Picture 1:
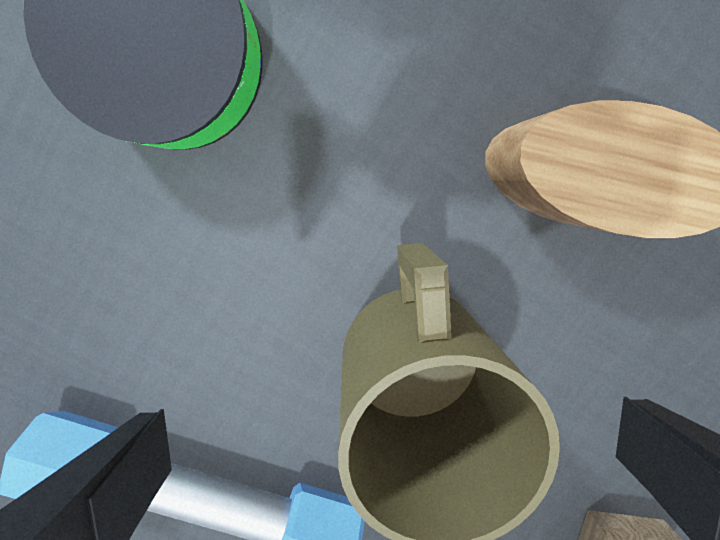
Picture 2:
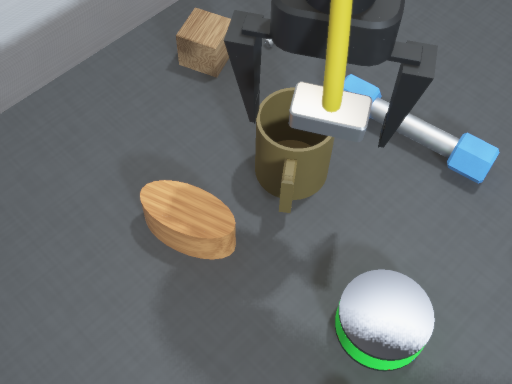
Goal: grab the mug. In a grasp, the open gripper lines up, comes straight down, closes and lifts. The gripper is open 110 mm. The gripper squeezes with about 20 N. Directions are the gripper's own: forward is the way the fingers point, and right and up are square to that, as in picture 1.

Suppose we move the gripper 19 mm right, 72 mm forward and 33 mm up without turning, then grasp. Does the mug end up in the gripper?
Yes.

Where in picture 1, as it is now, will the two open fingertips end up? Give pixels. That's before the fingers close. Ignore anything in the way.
(286, 251) and (559, 246)
